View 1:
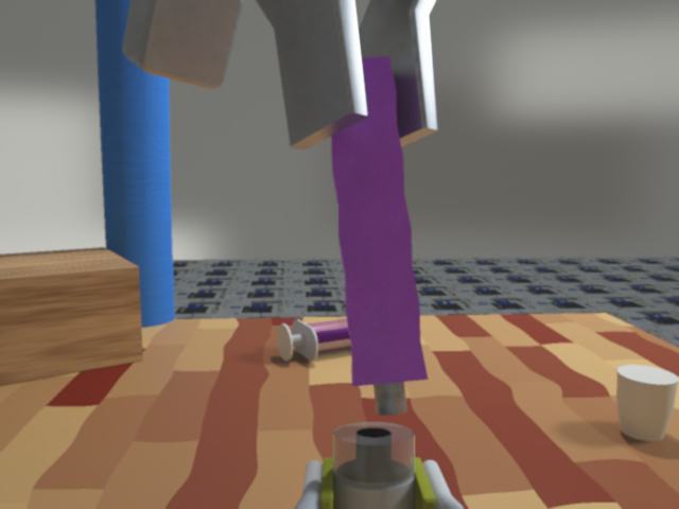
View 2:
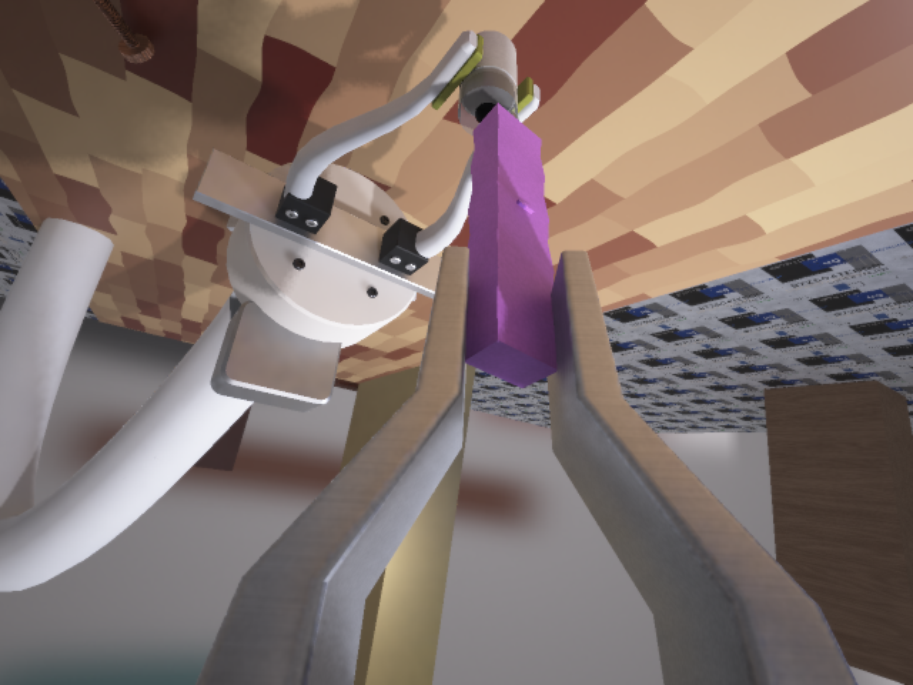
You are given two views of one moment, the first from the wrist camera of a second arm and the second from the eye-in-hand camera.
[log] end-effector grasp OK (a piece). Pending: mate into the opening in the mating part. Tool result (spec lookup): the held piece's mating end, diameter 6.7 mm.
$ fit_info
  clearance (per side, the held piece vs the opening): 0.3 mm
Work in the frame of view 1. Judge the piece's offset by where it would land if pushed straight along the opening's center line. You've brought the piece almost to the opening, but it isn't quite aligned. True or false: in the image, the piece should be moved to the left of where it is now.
True
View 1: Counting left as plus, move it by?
3.8 mm
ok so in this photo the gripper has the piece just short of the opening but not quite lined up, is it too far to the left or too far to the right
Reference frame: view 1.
too far to the right
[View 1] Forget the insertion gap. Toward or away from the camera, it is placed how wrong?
Too far away from the camera
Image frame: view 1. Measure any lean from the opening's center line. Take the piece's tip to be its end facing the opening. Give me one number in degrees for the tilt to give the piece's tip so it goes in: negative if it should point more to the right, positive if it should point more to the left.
+6°
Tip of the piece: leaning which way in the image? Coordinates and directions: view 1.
Right
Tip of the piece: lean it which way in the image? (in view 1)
Left
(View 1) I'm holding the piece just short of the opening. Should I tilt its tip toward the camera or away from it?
Away from the camera.
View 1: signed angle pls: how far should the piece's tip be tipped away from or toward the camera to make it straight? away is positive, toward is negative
+6°
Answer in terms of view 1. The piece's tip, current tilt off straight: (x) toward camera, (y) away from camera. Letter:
x
